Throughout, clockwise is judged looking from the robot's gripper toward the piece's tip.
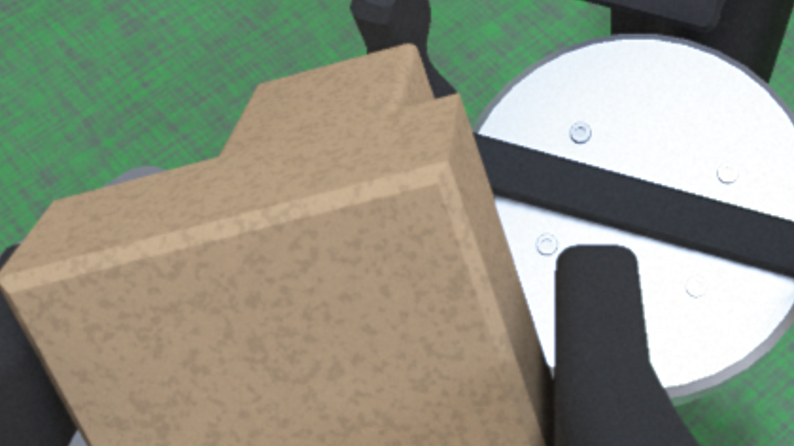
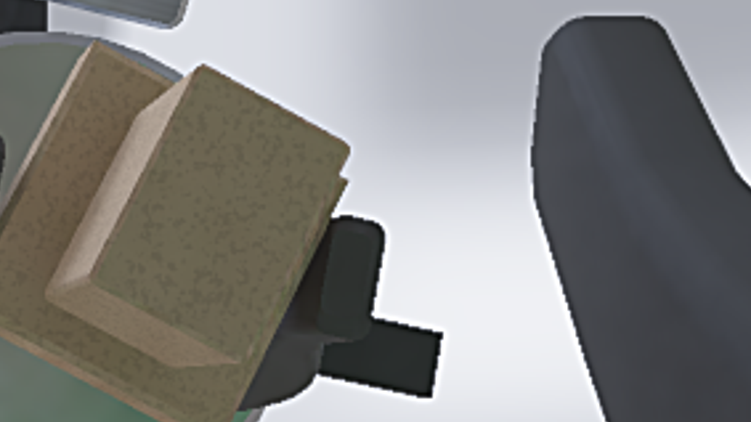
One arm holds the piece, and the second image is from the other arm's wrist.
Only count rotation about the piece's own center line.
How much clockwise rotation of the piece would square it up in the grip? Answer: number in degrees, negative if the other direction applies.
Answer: 16
